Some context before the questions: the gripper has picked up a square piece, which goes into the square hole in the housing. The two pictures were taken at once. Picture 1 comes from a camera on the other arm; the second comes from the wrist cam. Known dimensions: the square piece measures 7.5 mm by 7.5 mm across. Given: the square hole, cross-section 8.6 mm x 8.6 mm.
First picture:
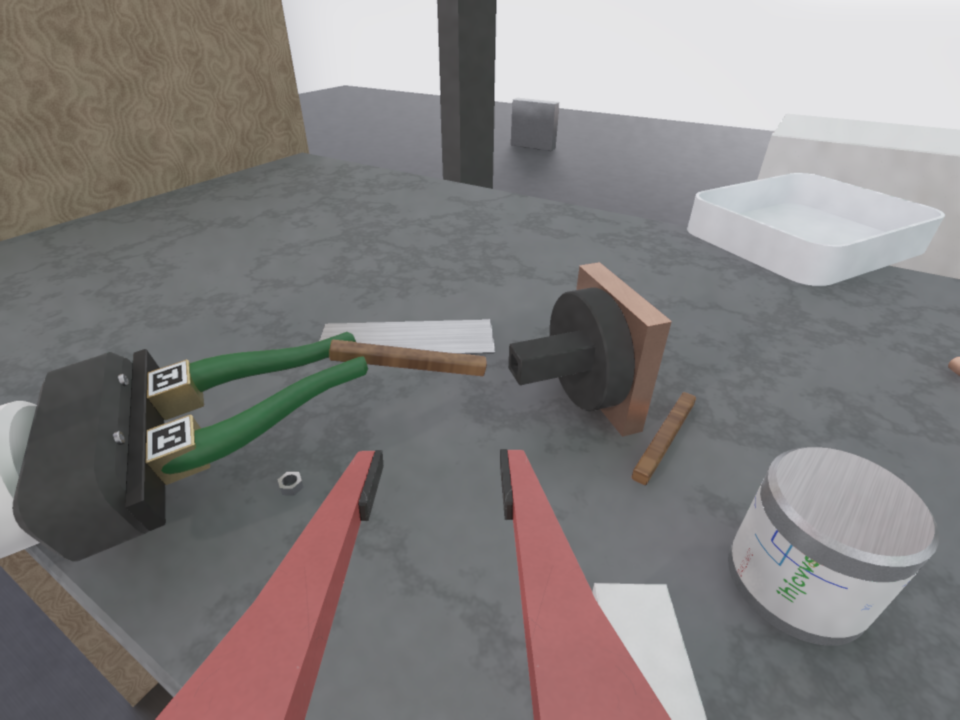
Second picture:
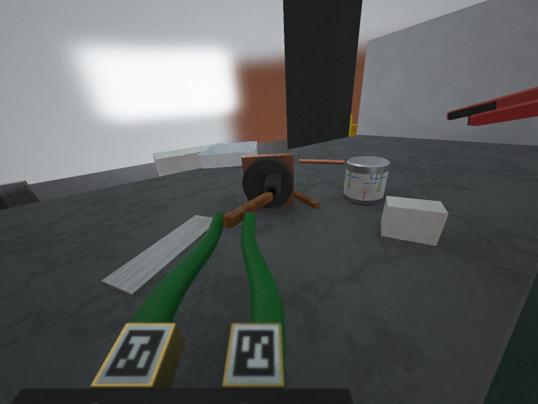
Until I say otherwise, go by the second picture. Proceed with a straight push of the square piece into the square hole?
No. Swing the square piece's rear end 17 degrees right and 6 degrees farther from the camera, pivoting on its tip. Turn it 5 degrees counterclockwise, as seen from its rear end. Shift the square piece 1 mm right and 2 mm farther from the camera. Then slide it straight in.

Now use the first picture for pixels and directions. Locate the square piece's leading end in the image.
[484, 366]

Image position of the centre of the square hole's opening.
[514, 364]

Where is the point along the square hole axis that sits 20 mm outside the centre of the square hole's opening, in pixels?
[474, 372]

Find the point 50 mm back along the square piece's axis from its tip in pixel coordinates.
[375, 354]

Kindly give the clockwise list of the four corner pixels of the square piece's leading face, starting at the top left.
[485, 356], [486, 365], [483, 376], [482, 367]

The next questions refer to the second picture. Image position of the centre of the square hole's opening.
[271, 192]

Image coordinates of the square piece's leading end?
[268, 196]

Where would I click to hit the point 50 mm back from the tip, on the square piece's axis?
[242, 212]

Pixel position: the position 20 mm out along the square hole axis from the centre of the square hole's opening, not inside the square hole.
[268, 200]

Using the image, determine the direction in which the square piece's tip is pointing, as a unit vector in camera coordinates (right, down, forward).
[0.36, -0.26, 0.89]

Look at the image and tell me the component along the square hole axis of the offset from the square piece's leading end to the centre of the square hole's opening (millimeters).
15 mm

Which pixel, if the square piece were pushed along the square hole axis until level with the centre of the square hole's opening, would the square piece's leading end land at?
[270, 190]

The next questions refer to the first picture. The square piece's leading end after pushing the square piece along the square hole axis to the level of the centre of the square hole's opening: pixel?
[514, 360]

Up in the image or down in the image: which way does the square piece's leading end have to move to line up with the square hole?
Down

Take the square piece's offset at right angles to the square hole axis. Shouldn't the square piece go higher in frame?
No
